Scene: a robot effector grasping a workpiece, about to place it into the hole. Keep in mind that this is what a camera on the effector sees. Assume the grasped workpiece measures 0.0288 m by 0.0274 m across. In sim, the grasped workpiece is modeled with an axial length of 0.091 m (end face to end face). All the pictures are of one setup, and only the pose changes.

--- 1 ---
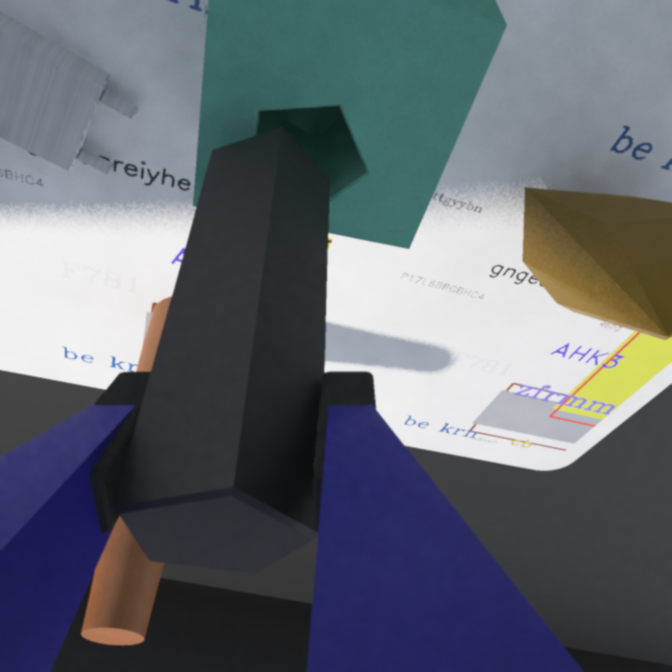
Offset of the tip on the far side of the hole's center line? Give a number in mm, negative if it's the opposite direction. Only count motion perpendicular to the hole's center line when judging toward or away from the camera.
4
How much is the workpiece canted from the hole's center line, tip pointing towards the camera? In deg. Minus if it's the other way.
0
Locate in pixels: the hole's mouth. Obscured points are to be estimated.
(304, 159)
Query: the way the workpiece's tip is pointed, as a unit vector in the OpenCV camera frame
[0.01, -0.75, 0.67]
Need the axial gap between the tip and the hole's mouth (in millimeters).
5 mm

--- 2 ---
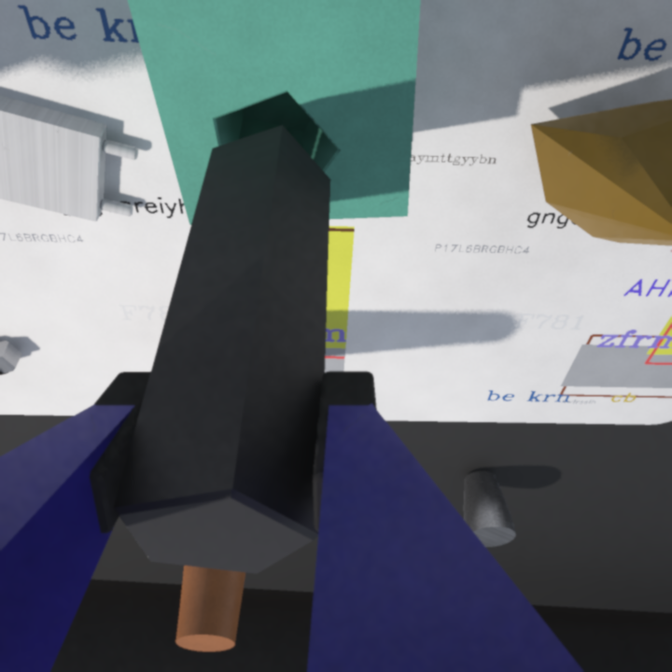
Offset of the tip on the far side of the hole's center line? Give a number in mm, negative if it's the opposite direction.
2
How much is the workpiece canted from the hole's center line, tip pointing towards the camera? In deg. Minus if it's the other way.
1
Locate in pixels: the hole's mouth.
(274, 153)
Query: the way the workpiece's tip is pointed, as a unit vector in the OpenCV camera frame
[0.01, -0.75, 0.66]
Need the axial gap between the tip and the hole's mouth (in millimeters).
8 mm

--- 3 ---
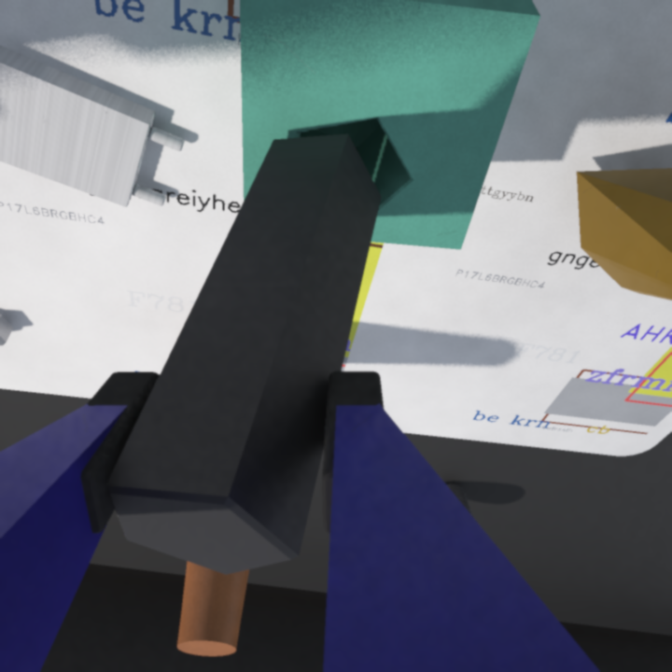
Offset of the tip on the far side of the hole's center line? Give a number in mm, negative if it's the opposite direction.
-1
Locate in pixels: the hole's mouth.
(347, 173)
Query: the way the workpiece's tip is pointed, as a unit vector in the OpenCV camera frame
[0.18, -0.74, 0.65]
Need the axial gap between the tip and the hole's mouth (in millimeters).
5 mm

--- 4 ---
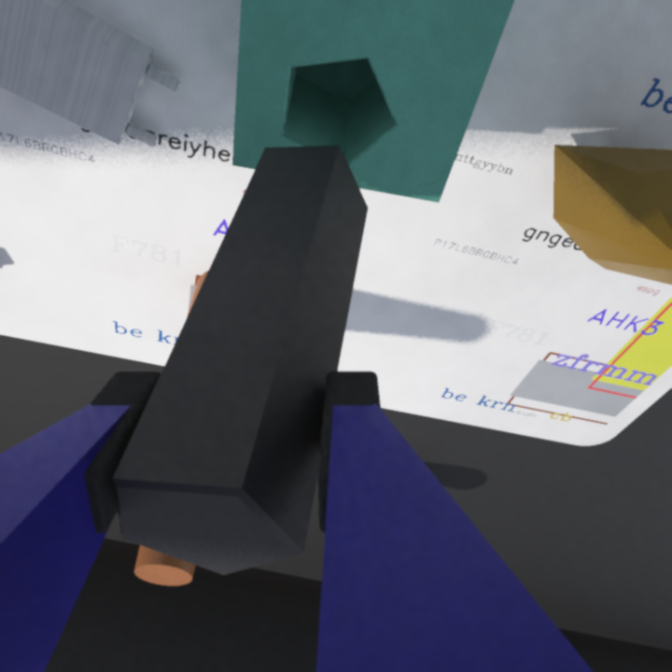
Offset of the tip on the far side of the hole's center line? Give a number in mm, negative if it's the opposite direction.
9
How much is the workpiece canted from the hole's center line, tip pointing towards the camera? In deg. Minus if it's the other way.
-1
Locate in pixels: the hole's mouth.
(336, 113)
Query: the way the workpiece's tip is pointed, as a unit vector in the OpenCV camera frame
[0.14, -0.71, 0.69]
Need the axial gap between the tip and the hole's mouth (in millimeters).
22 mm

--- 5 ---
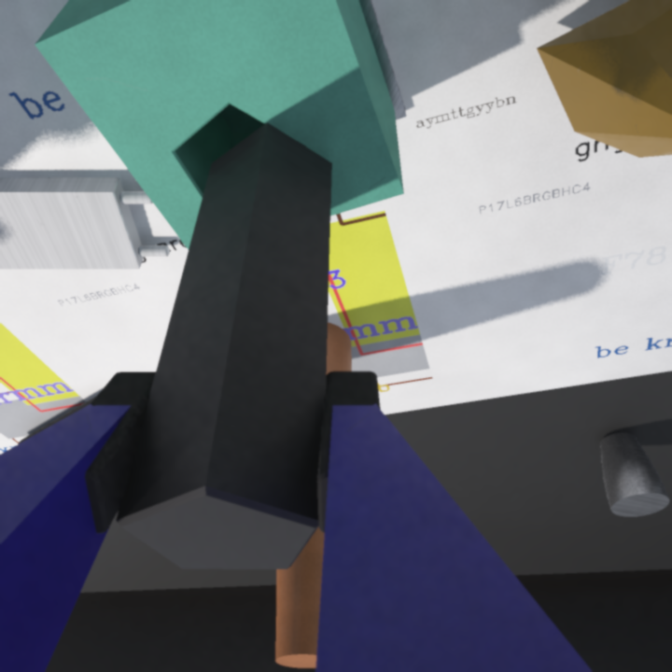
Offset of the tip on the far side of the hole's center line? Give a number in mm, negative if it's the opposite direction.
1
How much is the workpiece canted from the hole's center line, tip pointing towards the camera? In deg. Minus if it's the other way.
-1
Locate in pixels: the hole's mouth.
(242, 167)
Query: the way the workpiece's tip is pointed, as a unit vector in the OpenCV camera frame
[0.01, -0.75, 0.66]
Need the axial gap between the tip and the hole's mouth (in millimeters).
0 mm

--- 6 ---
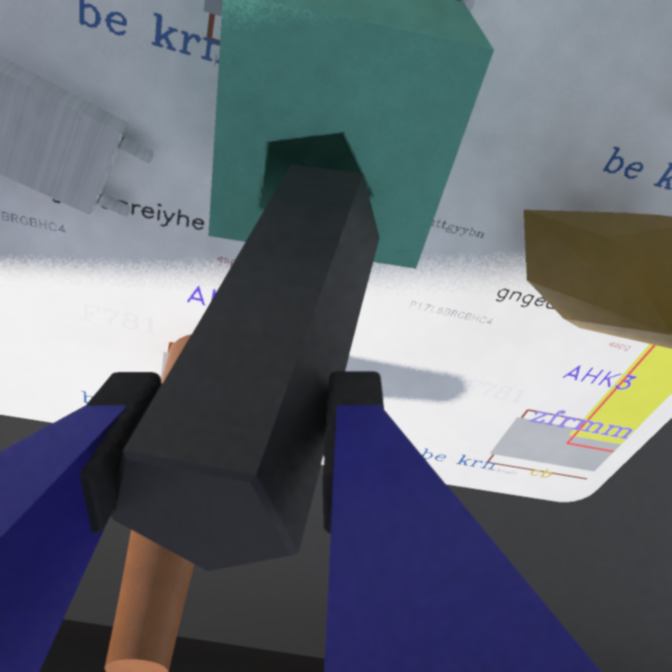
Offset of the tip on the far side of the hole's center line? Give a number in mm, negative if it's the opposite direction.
2
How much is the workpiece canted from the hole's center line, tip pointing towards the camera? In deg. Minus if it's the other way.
-2
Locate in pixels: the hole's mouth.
(312, 185)
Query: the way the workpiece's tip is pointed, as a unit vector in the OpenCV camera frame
[0.19, -0.63, 0.75]
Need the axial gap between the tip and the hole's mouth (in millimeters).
9 mm
